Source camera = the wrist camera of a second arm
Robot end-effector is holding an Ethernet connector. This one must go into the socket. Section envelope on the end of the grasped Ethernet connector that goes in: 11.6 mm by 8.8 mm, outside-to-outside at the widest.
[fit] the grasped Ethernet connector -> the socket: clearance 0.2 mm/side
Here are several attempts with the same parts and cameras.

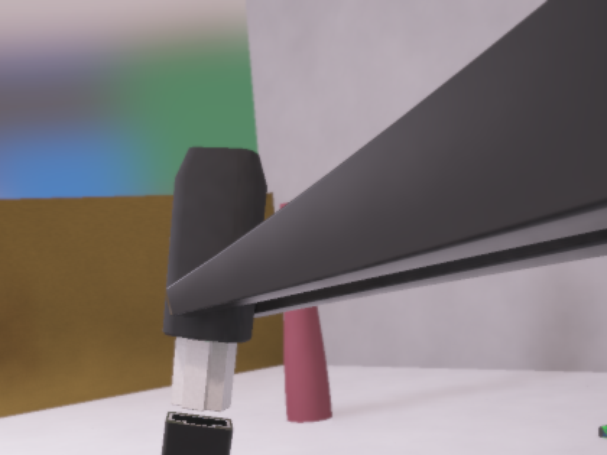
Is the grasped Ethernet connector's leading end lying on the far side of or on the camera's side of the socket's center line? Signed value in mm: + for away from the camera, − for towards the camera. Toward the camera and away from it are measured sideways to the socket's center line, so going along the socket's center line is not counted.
2
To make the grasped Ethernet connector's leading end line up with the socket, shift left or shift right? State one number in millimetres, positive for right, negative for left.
0
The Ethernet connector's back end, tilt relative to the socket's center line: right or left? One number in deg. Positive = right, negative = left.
-2
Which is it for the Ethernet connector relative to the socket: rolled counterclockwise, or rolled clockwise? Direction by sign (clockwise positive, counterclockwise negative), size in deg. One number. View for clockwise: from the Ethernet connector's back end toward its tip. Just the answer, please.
19

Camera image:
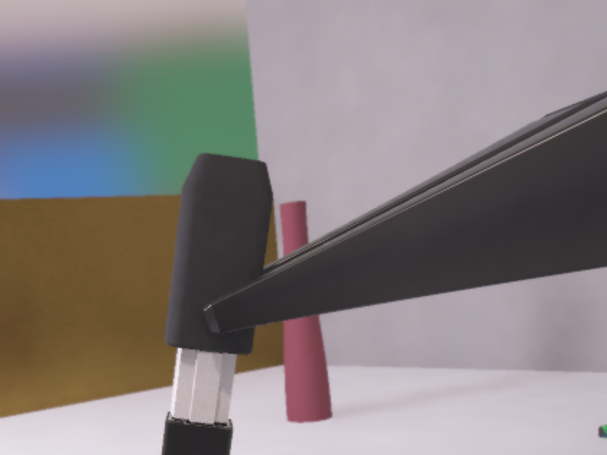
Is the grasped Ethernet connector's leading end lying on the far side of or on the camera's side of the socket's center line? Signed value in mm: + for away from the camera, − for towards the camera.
-2
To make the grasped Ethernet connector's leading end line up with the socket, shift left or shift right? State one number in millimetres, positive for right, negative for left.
0
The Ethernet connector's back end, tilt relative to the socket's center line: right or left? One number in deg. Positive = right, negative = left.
0
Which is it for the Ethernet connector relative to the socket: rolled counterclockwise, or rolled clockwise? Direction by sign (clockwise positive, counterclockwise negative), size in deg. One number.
-7

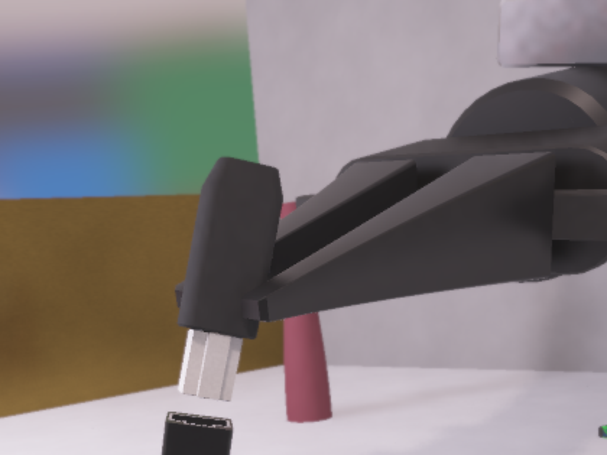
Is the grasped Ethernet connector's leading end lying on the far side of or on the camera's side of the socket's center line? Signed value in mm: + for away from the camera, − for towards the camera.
14
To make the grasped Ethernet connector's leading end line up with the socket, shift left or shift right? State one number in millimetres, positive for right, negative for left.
0
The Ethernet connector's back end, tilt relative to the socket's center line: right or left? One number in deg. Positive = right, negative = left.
3
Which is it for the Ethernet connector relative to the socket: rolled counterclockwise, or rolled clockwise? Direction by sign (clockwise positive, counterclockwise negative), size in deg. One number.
-10
